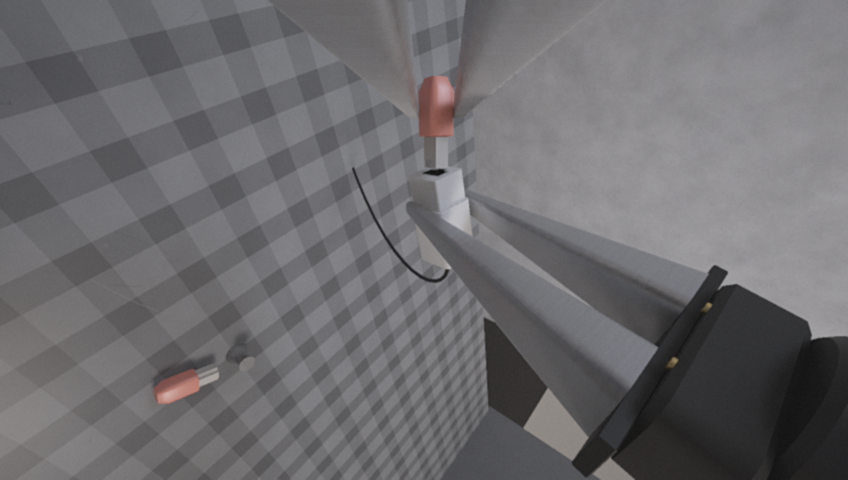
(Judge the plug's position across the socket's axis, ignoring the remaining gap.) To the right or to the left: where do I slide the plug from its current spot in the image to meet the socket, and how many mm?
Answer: To the left, 1.0 mm
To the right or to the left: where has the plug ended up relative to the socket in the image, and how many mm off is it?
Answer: To the right, 1.0 mm
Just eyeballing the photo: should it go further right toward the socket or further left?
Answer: It should go further left.
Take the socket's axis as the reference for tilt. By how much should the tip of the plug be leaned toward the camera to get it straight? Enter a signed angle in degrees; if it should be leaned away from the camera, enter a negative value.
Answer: -12°
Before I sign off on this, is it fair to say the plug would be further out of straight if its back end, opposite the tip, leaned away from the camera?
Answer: Yes
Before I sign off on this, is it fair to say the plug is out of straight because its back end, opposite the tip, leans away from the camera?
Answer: Yes
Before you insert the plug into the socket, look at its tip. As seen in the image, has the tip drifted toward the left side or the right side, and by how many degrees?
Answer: The left side, 9 degrees
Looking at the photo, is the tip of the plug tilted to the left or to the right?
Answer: To the left.
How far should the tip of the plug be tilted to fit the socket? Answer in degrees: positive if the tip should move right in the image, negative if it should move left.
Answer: +9°
